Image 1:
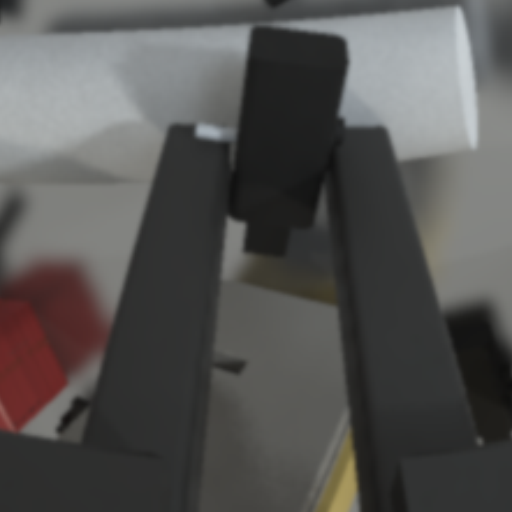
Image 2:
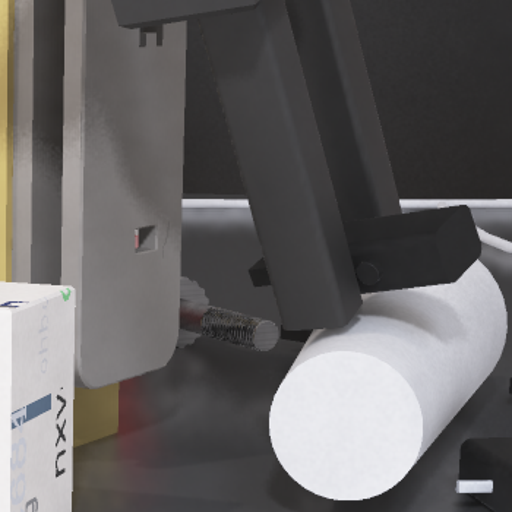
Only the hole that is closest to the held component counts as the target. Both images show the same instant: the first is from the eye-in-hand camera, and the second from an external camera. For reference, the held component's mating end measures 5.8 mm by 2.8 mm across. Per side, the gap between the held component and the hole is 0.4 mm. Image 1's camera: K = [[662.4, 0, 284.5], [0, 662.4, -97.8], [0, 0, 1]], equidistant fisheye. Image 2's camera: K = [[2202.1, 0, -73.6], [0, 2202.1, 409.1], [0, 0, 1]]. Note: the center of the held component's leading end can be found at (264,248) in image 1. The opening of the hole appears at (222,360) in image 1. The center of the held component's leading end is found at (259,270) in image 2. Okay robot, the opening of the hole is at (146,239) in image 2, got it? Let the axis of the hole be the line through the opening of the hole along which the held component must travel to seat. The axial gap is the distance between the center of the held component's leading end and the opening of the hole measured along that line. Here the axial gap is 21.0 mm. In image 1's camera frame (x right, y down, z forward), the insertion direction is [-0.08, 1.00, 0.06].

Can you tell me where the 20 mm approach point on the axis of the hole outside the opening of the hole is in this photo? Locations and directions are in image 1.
(228,255)
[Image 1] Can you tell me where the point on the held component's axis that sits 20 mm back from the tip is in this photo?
(283,136)
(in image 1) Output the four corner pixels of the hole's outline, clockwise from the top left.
(207,347), (248,359), (238,373), (197,360)
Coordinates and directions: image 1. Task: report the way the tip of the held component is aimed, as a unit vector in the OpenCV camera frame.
[-0.13, 0.95, 0.29]
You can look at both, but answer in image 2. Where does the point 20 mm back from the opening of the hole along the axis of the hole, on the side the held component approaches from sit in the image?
(266,249)
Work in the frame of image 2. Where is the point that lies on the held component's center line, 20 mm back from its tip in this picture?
(378,254)
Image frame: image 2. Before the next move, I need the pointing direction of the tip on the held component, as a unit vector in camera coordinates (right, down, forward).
[-0.73, 0.07, 0.68]
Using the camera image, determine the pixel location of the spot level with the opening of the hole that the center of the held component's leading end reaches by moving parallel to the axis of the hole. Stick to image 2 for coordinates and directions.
(133,259)
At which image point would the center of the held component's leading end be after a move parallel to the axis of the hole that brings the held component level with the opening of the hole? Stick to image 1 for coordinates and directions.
(254,358)
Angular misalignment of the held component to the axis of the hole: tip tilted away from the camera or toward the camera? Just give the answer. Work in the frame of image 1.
away
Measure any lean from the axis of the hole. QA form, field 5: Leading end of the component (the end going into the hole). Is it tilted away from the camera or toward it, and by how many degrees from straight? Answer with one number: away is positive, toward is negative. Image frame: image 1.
14°
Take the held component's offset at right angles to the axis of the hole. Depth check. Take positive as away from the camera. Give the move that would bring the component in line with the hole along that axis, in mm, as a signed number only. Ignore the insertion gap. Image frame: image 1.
-1
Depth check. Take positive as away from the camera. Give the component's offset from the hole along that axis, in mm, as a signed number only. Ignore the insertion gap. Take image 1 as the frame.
+1
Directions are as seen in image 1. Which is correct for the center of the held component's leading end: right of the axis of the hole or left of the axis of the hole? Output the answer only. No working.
right
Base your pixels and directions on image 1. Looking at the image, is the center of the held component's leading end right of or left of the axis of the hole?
right
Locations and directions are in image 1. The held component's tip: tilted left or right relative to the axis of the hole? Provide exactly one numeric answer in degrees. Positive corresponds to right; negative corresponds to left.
-3
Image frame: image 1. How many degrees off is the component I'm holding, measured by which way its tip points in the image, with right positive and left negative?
-3°
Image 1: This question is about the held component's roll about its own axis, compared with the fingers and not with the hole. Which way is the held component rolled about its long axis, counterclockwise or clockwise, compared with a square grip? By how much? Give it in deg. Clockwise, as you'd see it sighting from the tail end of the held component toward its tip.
2° clockwise
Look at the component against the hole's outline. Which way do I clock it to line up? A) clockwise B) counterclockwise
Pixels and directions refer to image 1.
A
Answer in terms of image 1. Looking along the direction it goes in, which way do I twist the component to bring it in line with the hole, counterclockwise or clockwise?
Twist it 19° clockwise.
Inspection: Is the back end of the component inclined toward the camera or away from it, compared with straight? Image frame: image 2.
The back end is inclined 9° toward the camera.
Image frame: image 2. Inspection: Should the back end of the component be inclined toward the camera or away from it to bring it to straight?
The back end should be inclined 9° away from the camera.
